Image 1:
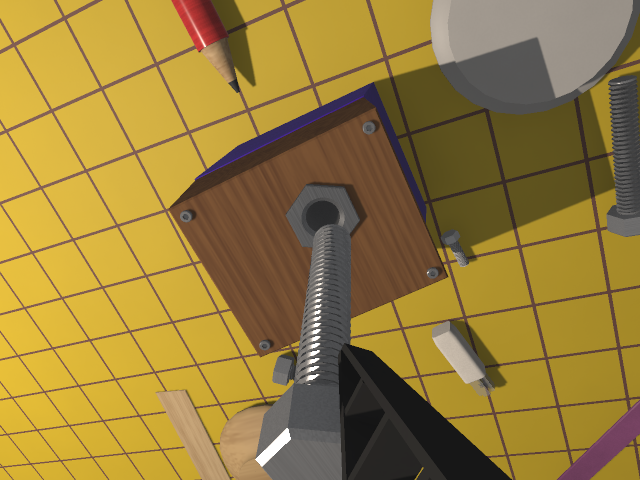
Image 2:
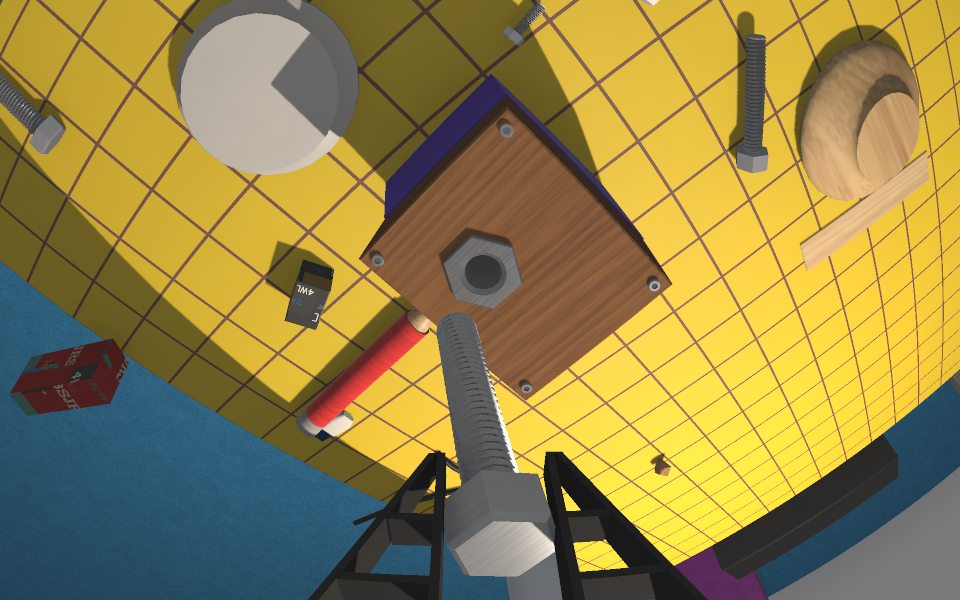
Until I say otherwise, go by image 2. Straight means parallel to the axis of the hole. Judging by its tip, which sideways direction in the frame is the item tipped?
Left

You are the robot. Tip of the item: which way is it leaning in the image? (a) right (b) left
b

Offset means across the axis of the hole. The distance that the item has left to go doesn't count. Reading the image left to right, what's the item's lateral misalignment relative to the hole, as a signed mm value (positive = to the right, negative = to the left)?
-6.3 mm
